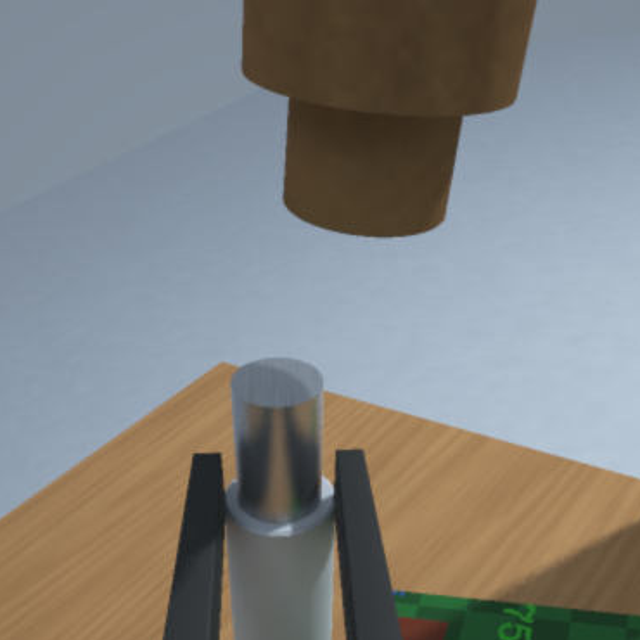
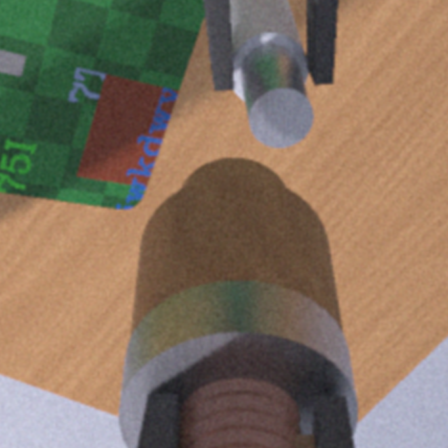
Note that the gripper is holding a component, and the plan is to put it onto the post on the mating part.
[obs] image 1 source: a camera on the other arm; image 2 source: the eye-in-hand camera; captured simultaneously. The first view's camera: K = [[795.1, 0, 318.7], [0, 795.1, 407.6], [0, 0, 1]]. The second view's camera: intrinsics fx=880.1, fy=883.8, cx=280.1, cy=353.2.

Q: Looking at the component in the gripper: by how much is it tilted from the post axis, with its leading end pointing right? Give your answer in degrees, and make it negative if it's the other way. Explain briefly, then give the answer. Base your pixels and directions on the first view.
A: Leading end at (364, 206)
20 mm back along its center line: (379, 72)
If it were straight, that would be at (370, 72)
The difference has a component of 9.7 px right
At about 6.91 px/mm, that's 9.7 / 6.91 = 1.4 mm
Its rear end leans asin(1.4 / 20) = 4° that way, so its leading end points left
Answer: -4

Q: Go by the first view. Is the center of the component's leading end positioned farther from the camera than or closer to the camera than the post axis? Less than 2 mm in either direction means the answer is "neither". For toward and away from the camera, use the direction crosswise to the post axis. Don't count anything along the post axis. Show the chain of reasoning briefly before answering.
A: The first view: leading end at (364, 206), post at (277, 381)
The second view: leading end at (234, 207), post at (281, 118)
Let g be the gap along the axis, d the offset away from the first view's camera, and s the offset to the right in the first view
s ≈ 14.0 mm
In the first view it looks 27.4 mm out along the axis: 0.85 g + 0.53 d - 0.03 s = 27.4
In the second view it looks 15.9 mm out along the axis: 0.48 g + 0.84 d - 0.25 s = 15.9
Solving: g = 28.5 mm, d = 6.8 mm
Answer: Farther
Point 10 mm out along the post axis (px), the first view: (276, 330)
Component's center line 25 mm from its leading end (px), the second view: (235, 275)
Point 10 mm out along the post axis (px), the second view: (286, 139)
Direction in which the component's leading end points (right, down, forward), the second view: [-0.05, -0.67, 0.74]
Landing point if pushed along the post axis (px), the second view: (224, 143)
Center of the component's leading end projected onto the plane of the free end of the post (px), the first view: (357, 362)

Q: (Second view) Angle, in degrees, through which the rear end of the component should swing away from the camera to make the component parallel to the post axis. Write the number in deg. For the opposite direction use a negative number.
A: +1

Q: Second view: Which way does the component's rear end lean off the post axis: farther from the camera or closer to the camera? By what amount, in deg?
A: 1° closer
